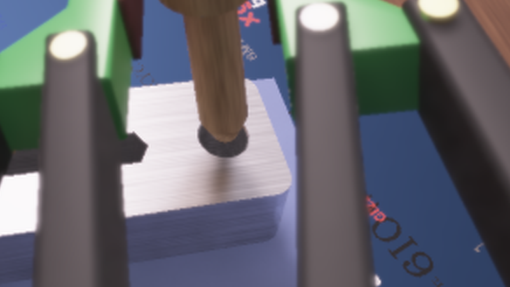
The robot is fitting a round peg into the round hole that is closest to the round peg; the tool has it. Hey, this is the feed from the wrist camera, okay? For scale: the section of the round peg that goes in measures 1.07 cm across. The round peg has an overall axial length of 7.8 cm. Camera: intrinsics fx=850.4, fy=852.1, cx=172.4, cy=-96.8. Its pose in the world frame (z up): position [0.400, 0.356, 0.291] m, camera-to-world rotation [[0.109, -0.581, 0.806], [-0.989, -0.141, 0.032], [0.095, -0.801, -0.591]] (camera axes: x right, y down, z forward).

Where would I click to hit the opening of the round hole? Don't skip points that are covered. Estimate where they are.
[223, 135]
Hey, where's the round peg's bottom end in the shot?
[225, 132]
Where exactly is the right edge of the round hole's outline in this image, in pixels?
[247, 141]
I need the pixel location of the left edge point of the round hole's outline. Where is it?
[199, 130]
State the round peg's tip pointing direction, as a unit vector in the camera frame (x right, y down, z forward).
[0.12, 0.80, 0.59]
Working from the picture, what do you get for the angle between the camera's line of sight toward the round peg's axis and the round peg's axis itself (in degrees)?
38
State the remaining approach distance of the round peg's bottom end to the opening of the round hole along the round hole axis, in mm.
5 mm
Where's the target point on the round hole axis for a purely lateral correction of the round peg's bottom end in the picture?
[226, 120]
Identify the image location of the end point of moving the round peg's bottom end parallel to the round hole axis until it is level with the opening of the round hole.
[222, 147]
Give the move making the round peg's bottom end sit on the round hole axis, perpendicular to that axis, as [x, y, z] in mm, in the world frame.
[3.2, 0.0, 0.0]
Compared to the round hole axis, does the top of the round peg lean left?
yes
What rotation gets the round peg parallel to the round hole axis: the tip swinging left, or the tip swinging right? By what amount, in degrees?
12° left
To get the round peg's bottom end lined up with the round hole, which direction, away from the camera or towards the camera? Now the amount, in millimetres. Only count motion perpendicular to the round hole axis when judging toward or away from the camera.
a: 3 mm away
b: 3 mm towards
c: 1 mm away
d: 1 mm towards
a
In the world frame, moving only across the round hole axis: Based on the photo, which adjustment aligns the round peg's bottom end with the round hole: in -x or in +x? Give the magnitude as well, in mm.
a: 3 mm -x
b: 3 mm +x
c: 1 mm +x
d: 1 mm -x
b
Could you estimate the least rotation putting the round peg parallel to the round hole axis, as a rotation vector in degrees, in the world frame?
[12, 1, 0]
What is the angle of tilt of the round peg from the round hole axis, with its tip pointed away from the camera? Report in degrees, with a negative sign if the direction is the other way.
+3
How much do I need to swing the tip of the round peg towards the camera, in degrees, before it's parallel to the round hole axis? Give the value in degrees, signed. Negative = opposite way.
+3
